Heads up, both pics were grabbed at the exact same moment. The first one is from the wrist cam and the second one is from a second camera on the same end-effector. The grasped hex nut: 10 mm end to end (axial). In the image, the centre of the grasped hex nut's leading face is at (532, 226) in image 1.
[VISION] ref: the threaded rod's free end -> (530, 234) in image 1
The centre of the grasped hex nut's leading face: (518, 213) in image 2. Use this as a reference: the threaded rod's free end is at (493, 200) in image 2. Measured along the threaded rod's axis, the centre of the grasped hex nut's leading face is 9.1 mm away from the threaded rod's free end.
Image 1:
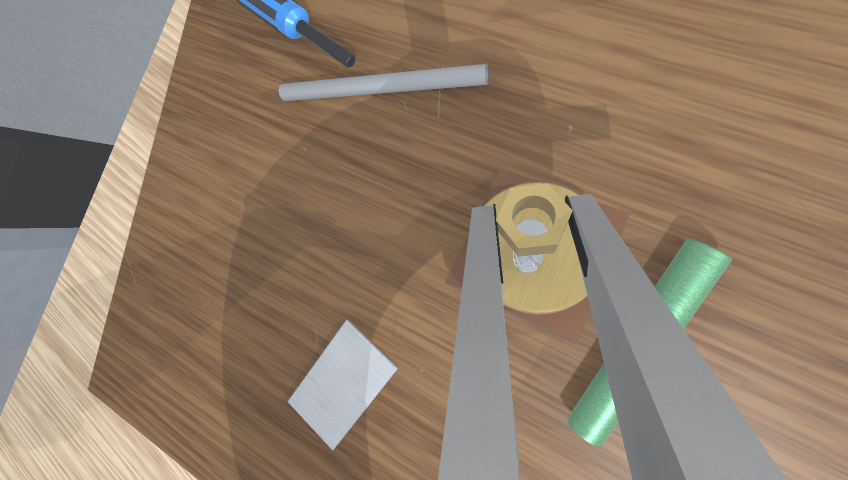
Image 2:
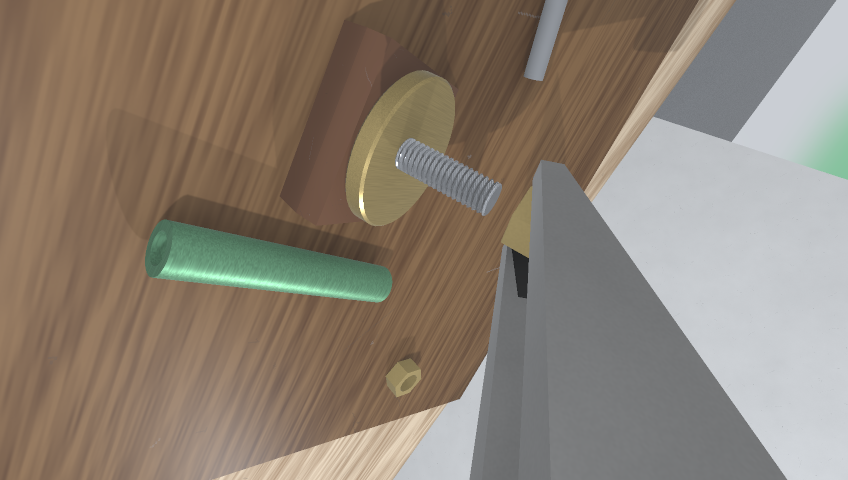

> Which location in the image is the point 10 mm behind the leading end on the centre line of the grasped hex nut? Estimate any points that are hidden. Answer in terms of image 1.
(533, 215)
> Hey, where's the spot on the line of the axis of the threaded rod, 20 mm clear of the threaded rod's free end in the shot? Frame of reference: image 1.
(533, 214)
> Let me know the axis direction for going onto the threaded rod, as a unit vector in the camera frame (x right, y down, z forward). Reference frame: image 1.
[0.20, 0.28, 0.94]
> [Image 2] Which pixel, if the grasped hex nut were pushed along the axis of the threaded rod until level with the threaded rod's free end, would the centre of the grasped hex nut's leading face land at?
(493, 200)
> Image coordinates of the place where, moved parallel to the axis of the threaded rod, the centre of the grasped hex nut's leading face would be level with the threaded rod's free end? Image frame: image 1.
(530, 234)
